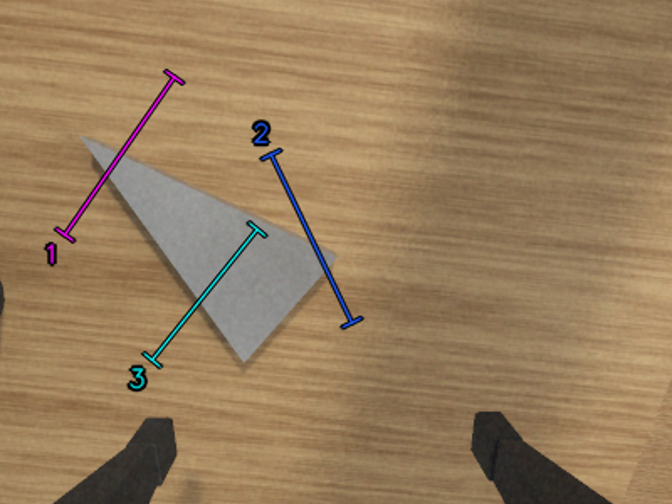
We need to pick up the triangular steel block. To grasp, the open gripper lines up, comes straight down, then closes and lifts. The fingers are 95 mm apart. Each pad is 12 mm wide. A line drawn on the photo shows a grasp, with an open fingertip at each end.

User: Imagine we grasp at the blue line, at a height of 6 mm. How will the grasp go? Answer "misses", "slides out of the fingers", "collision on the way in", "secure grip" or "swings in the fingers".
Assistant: slides out of the fingers
